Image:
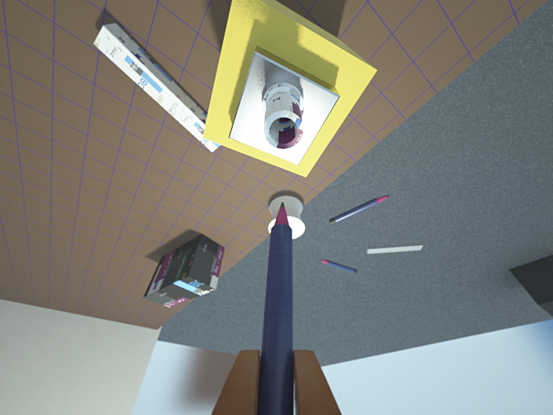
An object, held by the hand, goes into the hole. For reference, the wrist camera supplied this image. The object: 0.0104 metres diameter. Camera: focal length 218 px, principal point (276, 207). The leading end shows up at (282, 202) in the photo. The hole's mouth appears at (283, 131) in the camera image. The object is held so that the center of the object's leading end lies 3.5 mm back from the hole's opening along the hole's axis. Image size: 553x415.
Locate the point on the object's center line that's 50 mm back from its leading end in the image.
(279, 295)

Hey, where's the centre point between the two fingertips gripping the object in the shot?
(276, 353)

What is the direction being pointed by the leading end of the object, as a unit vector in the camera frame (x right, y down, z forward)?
[0.05, -0.72, 0.70]

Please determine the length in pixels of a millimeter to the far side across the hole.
2.3

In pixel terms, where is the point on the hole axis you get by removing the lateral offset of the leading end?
(283, 134)

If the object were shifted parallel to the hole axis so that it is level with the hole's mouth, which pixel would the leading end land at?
(282, 198)

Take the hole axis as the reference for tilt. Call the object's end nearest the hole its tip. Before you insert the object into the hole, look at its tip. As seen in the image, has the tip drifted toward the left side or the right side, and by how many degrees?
The right side, 1.9 degrees

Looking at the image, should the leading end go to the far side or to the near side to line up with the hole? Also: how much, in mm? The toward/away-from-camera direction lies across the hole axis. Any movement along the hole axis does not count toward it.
near side, 38.4 mm

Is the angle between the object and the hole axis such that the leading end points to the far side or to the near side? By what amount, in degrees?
near side, 1.1 deg
